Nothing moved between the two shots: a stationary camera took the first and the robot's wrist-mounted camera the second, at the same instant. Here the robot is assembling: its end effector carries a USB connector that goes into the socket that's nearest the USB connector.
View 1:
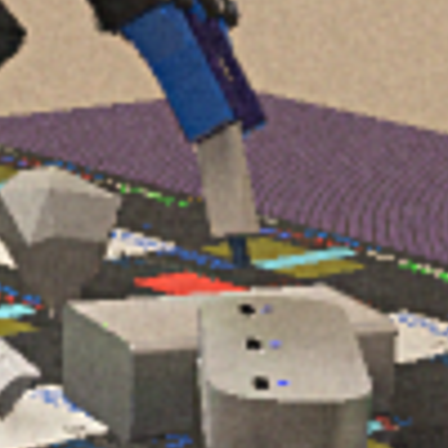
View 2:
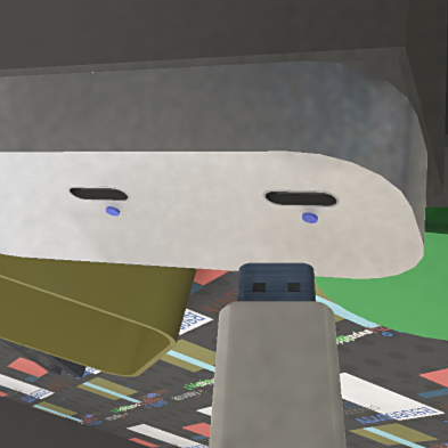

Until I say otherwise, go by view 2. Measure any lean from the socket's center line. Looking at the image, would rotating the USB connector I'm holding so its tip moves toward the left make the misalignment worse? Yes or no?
Yes

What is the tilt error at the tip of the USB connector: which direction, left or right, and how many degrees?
Left, 10°

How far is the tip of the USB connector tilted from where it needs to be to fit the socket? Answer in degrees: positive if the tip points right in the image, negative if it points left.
-10°

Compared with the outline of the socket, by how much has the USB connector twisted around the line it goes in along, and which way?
Clockwise, 16°.

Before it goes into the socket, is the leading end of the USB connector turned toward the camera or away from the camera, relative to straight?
away

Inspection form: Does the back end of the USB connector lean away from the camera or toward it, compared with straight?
The back end leans 18° toward the camera.

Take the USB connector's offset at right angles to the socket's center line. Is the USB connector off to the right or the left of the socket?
It's off to the left.

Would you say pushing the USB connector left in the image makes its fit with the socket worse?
Yes

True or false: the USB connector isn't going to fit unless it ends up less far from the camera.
False
